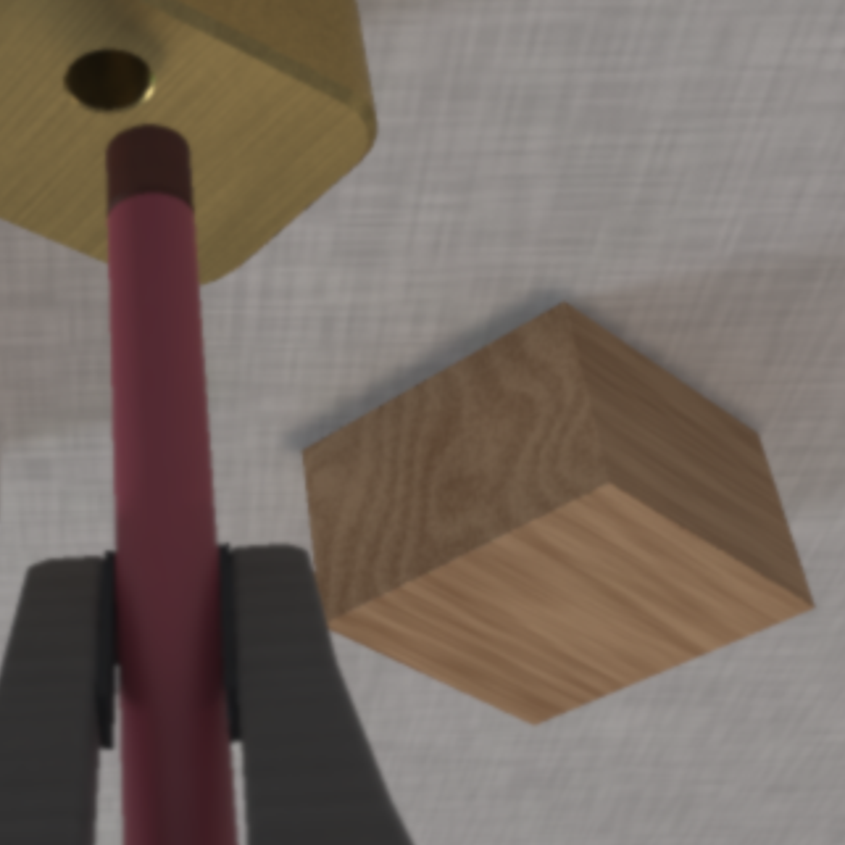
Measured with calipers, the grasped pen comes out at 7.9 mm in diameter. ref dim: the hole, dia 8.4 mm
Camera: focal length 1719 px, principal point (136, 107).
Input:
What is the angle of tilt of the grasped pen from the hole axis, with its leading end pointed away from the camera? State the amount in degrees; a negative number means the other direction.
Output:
-1
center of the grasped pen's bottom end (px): (147, 145)
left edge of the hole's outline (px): (65, 83)
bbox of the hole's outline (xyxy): [65, 50, 152, 112]
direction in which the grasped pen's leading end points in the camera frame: [-0.03, -0.73, 0.69]

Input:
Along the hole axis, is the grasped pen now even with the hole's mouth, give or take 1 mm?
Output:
no
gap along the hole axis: 9 mm
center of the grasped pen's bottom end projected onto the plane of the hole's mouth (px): (144, 76)
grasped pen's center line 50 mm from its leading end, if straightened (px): (167, 646)
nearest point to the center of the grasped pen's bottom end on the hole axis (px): (110, 150)
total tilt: 1°
